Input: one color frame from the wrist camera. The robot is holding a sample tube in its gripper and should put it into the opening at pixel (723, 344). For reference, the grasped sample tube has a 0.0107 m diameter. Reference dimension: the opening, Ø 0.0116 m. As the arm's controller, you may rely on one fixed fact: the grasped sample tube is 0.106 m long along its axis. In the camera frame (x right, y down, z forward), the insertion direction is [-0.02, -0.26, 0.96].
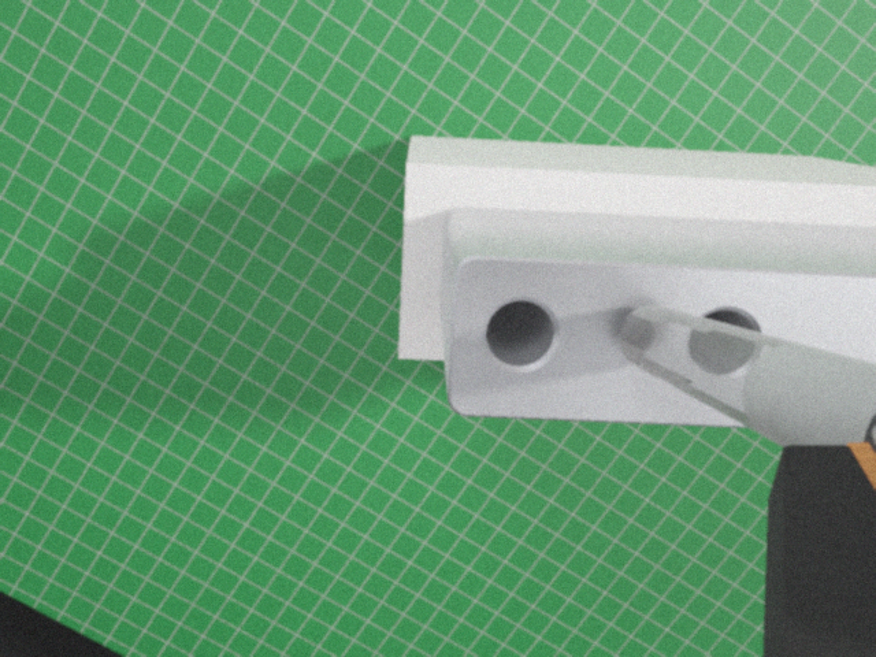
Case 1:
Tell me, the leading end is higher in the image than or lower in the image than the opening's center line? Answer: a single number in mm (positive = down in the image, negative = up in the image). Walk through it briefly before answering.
Leading end at (649, 336), opening at (723, 344)
Gap along the axis ≈ 3.3 mm
Pushed straight in, it lands at (644, 331)
Its miss has a component of 13.0 px up in the image
Scale that way ≈ 5.69 px/mm
Offset = 13.0 / 5.69 = 2.3 mm
=> -2.3
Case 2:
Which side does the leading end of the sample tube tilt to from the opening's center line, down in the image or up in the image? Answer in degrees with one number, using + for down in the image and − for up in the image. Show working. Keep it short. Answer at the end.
Leading end at (649, 336)
50 mm back along its center line: (779, 388)
If it were straight, that would be at (762, 458)
The difference has a component of 68.1 px up in the image
At about 8.54 px/mm, that's 68.1 / 8.54 = 8.0 mm
Its back end leans asin(8.0 / 50) = 9° that way, so its leading end points down in the image
=> 9
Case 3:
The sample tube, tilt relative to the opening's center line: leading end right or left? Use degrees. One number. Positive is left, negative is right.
2
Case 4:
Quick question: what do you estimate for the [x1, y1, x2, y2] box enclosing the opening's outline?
[690, 311, 757, 376]
